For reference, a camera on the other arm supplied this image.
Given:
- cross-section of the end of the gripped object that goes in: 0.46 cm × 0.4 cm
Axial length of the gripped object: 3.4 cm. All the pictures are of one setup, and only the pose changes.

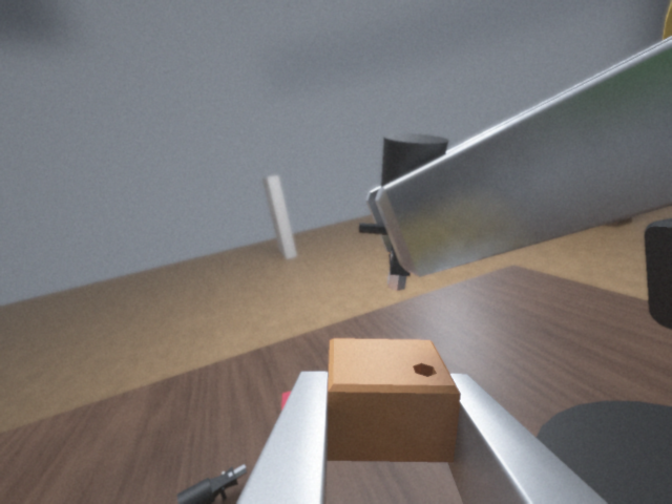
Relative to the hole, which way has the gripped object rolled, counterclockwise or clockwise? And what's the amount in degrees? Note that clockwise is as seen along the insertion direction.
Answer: Clockwise, 6°
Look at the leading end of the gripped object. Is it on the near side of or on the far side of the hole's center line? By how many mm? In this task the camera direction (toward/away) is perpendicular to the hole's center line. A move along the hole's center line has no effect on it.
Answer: Far side, 5 mm
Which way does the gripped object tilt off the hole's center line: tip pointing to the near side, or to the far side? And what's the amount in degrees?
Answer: Far side, 12°

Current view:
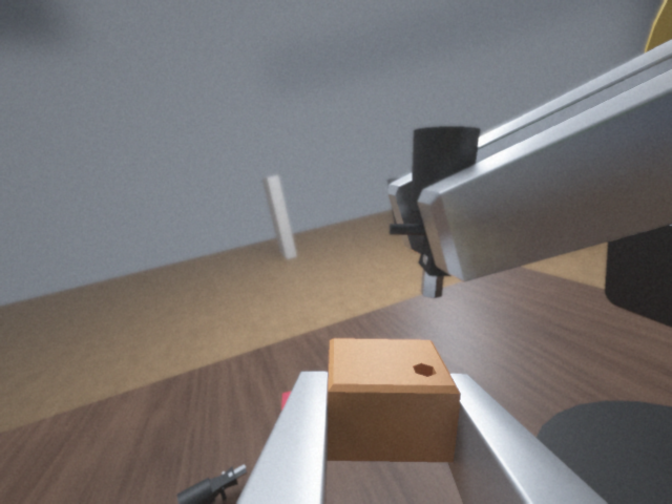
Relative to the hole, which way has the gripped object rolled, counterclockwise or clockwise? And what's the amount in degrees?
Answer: 0°
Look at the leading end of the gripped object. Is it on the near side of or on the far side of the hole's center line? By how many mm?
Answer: 0 mm
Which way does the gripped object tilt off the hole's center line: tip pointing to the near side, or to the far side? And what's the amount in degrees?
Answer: 0°

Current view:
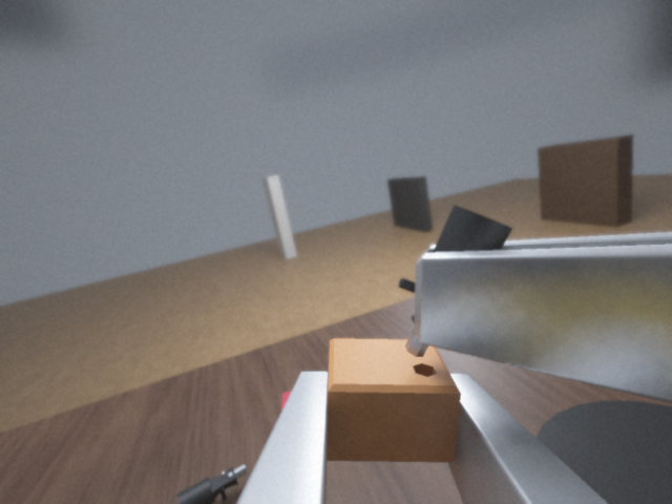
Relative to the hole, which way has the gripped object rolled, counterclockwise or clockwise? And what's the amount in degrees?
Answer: Counterclockwise, 1°
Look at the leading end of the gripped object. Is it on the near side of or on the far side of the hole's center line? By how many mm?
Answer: Far side, 1 mm

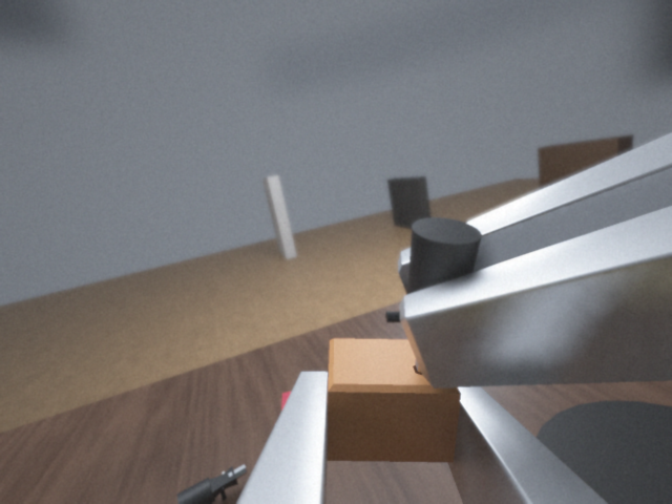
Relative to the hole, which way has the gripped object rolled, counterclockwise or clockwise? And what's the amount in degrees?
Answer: Counterclockwise, 2°
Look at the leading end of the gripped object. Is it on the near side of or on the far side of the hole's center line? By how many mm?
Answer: 0 mm
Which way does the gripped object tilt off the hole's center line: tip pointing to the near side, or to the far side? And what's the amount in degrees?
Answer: Far side, 11°

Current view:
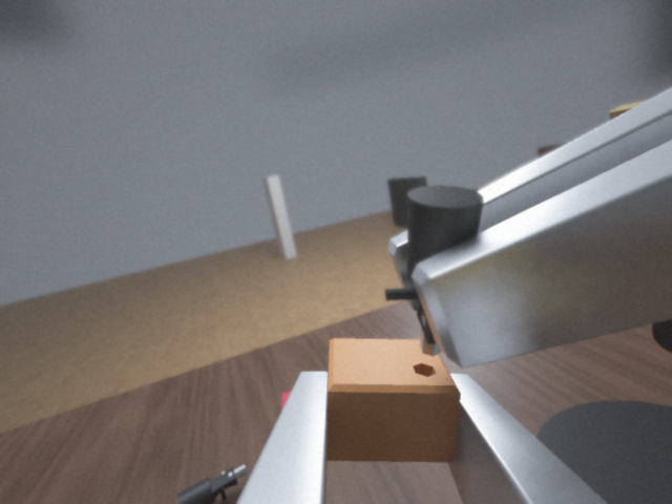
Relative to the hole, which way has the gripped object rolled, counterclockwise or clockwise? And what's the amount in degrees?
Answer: Counterclockwise, 1°
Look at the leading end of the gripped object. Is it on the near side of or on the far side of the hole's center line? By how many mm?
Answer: Near side, 4 mm
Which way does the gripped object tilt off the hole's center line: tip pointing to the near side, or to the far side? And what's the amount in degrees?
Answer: Far side, 12°

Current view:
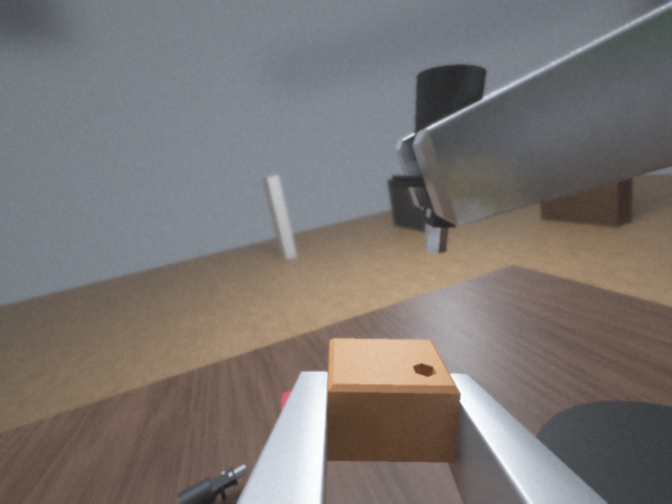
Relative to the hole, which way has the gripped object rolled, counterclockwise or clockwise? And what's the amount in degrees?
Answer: 0°
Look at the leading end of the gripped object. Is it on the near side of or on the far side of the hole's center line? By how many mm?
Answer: 0 mm
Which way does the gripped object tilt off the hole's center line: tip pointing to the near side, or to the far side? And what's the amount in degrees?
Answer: 0°

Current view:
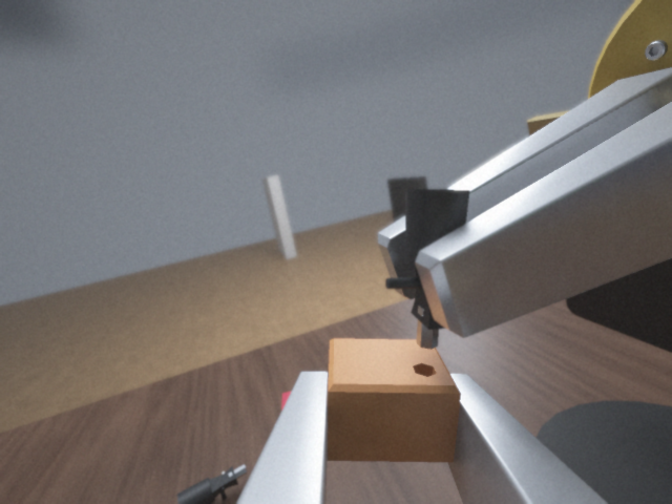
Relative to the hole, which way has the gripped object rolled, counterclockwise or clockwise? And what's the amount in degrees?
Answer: Counterclockwise, 9°
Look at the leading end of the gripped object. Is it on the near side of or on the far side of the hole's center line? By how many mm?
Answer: Near side, 1 mm
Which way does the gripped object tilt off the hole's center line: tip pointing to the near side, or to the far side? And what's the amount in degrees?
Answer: Near side, 3°

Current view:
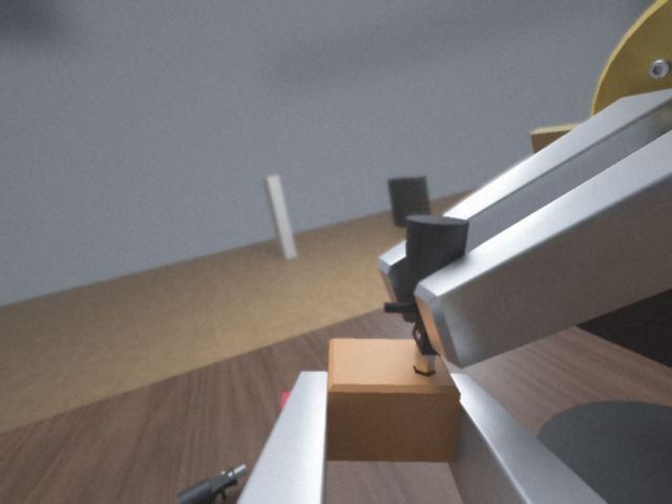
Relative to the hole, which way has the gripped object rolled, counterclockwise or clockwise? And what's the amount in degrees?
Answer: 0°
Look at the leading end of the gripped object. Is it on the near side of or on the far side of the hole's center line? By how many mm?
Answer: 0 mm
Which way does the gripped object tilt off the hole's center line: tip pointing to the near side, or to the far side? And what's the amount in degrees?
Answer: 0°
